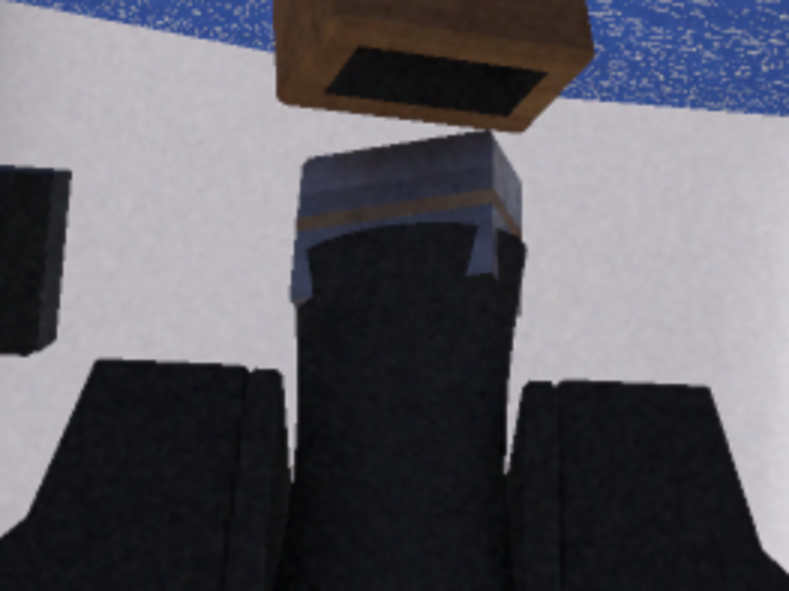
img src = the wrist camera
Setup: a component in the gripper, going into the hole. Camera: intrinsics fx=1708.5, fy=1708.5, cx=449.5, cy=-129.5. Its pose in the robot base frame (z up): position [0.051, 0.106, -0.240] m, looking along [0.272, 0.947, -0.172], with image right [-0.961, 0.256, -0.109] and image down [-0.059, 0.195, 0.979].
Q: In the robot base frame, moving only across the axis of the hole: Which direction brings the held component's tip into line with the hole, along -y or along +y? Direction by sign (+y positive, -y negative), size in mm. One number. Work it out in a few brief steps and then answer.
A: Move right ≈ 1.9 mm, along [-0.94, 0.26, -0.21]
Move farther from the camera ≈ -3.4 mm, along [0.15, 0.89, 0.43]
y: 1.9 × 0.26 + -3.4 × 0.89 = -2.5 mm
Answer: -2.5
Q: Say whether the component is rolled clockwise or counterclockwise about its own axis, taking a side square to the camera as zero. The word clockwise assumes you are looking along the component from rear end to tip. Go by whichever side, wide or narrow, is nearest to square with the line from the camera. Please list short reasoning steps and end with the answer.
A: Across its tip, its midline runs from (324, 179) to (503, 151)
Square to the camera, that would run from (317, 161) to (507, 170)
So it's rolled about 21° counterclockwise
Answer: counterclockwise
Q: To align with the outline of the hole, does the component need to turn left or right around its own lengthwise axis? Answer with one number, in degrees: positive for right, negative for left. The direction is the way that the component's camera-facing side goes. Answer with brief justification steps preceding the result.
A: Across its tip, its midline runs from (324, 179) to (503, 151)
Matched to the hole, that would run from (323, 143) to (498, 187)
So it's rolled about 43° left
Answer: 43
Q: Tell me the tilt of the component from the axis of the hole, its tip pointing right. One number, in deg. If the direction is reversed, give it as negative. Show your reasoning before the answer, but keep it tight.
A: Tip at (412, 165)
20 mm back along its center line: (396, 499)
If it were straight, that would be at (444, 508)
The difference has a component of 46.1 px left
At about 19.06 px/mm, that's 46.1 / 19.06 = 2.4 mm
Its rear end leans asin(2.4 / 20) = 7° that way, so its tip points right
Answer: 7
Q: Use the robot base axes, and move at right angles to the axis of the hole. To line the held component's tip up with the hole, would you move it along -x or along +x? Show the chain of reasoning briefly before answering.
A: Move right ≈ 1.9 mm, along [-0.94, 0.26, -0.21]
Move farther from the camera ≈ -3.4 mm, along [0.15, 0.89, 0.43]
x: 1.9 × -0.94 + -3.4 × 0.15 = -2.3 mm
Answer: -x
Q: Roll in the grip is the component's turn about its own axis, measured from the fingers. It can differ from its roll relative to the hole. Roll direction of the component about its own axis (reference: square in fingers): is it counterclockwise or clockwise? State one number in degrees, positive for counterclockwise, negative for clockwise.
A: 21
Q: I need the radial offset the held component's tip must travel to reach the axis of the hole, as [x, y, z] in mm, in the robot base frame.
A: [-2.3, -2.5, -1.8]
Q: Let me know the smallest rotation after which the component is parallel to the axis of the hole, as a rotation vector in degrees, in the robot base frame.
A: [-6, -5, -4]
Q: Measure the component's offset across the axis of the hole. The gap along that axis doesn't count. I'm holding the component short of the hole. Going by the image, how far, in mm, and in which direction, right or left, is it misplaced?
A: 1.9 mm, left
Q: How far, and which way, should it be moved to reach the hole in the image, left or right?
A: 1.9 mm right
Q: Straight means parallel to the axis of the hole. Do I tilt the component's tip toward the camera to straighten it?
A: Yes.
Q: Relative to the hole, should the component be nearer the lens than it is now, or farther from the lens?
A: Nearer
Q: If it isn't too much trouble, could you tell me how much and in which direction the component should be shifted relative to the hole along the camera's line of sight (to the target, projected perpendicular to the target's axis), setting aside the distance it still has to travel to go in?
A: 3.4 mm toward the camera
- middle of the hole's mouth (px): (436, 82)
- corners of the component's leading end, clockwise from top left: (308, 157), (489, 128), (516, 173), (340, 200)
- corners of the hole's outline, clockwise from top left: (358, 45), (549, 71), (507, 116), (322, 93)
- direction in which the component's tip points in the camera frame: [0.03, -0.76, 0.65]
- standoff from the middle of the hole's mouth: 3.6 mm
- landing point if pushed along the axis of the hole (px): (407, 112)
